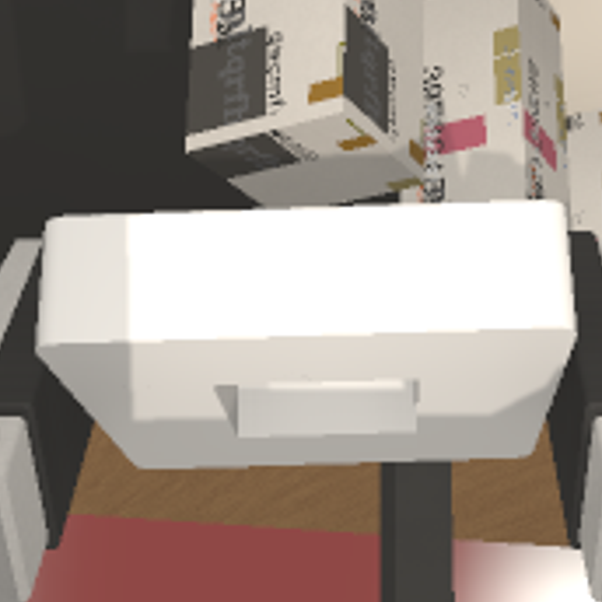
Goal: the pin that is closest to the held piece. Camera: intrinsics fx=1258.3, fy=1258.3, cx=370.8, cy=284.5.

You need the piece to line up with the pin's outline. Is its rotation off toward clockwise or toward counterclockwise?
It's off toward clockwise.
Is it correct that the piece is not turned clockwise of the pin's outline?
No
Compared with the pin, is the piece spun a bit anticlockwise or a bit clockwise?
clockwise
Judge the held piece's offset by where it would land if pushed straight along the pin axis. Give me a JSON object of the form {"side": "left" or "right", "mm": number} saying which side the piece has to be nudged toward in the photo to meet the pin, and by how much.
{"side": "left", "mm": 2}
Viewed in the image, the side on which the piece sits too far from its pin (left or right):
Right
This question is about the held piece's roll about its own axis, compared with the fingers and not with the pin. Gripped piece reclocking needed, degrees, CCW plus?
-2°
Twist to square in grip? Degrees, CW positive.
+2°
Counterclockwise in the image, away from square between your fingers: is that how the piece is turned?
Yes
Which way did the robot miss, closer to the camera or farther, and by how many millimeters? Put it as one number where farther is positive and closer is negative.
+3 mm
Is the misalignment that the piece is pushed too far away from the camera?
Yes
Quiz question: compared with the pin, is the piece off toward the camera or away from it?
Away from it
